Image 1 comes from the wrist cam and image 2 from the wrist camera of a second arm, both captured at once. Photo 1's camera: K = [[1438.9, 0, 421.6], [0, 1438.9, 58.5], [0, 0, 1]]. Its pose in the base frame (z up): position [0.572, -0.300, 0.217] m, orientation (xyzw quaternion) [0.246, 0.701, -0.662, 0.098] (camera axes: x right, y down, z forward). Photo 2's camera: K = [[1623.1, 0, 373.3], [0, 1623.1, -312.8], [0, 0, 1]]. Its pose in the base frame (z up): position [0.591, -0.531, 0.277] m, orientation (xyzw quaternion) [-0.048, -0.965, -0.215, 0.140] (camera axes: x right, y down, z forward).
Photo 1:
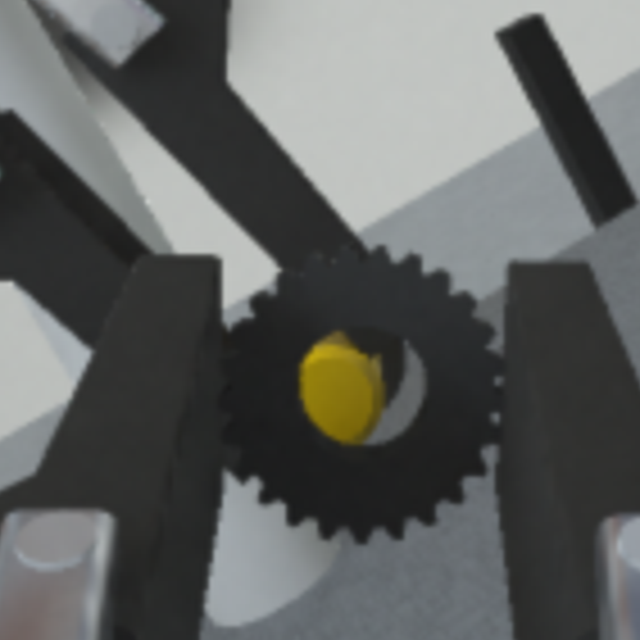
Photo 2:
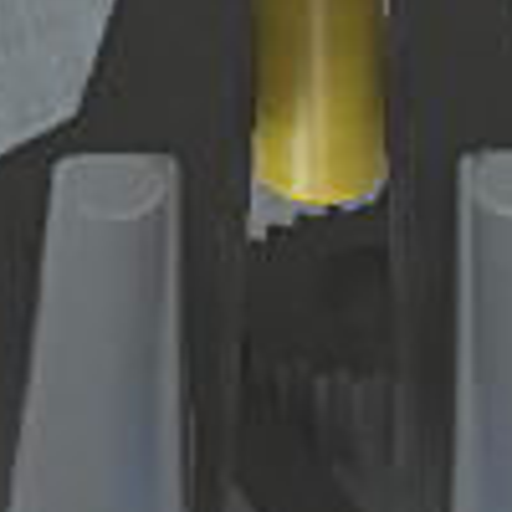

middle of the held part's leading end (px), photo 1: (362,382)
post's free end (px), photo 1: (330,400)
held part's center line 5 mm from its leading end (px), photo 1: (362,388)
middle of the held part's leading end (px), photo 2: (372,284)
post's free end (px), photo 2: (321,176)
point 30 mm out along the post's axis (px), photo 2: (327,497)
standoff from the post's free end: 10.1 mm
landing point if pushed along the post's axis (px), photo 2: (370,173)
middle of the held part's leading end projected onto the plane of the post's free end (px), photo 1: (363,373)
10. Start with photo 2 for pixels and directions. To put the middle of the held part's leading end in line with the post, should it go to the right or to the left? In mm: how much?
4.0 mm left
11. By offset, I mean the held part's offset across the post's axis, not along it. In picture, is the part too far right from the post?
Yes
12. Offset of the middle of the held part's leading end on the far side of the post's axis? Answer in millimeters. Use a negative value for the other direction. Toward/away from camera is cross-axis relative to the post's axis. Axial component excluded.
0.4
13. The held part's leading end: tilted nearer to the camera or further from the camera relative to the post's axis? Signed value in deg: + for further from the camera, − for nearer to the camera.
-1
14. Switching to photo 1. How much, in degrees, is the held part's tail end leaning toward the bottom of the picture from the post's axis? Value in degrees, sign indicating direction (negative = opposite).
2
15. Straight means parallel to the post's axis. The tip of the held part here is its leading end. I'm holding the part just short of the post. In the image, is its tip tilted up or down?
Up
